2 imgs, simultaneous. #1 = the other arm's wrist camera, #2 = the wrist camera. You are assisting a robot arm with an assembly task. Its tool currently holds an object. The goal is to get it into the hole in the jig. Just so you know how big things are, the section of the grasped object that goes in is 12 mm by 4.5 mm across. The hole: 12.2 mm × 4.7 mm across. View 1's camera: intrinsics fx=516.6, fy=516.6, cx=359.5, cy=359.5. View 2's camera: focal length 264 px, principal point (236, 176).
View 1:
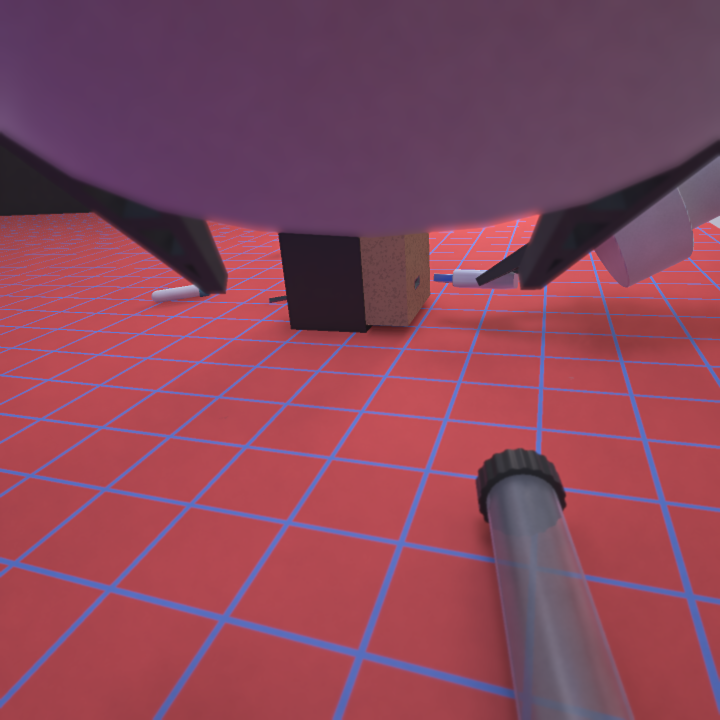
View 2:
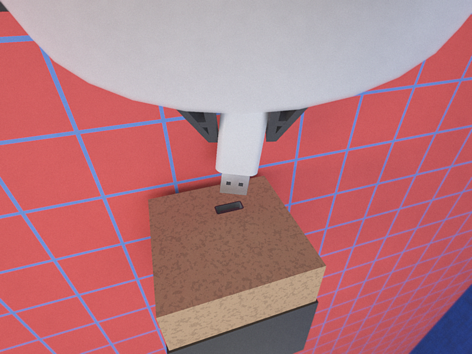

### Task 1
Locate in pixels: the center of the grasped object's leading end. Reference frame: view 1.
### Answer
(436, 278)
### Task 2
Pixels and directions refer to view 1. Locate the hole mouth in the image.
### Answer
(417, 282)
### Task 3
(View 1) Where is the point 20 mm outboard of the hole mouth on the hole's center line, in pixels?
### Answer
(450, 282)
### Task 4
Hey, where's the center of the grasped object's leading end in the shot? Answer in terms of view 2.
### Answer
(233, 191)
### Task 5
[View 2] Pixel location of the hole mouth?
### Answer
(229, 207)
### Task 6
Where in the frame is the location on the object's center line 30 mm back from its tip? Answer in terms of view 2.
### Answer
(242, 129)
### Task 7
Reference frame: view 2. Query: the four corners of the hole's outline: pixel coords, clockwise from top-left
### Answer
(215, 207), (239, 201), (242, 207), (218, 213)
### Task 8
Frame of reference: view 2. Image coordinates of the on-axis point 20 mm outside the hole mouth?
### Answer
(227, 173)
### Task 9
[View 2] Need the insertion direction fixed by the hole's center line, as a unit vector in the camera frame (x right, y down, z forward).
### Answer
[0.02, 0.81, 0.59]
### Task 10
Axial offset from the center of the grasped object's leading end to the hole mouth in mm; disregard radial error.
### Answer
12 mm
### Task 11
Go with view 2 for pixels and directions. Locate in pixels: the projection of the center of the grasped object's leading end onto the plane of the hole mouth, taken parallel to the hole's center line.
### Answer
(233, 211)
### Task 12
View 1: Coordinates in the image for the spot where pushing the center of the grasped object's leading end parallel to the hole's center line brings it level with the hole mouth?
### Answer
(416, 277)
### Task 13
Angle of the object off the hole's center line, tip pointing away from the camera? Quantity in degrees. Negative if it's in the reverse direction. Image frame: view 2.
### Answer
-1
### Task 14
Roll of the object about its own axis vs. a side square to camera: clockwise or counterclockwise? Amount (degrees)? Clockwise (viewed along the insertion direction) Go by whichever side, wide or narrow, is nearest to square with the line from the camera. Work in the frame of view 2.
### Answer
Counterclockwise, 4°
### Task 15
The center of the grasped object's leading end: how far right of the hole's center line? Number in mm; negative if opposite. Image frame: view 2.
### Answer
+2
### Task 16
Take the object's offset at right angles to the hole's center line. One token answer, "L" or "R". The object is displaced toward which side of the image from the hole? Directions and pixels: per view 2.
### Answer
R
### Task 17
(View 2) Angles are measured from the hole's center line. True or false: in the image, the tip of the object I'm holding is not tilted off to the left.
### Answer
False
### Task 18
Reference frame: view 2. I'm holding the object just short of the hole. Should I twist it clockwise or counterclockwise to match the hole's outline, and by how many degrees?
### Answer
Counterclockwise, 18 degrees.
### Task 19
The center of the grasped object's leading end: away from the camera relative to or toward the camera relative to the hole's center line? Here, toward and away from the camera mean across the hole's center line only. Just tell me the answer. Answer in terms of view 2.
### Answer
Toward
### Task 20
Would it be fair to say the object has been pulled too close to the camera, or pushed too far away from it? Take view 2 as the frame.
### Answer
pulled
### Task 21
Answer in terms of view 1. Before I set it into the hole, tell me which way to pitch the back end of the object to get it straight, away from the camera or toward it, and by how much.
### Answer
Away from the camera by 8°
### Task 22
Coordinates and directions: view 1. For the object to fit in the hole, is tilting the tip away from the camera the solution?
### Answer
No
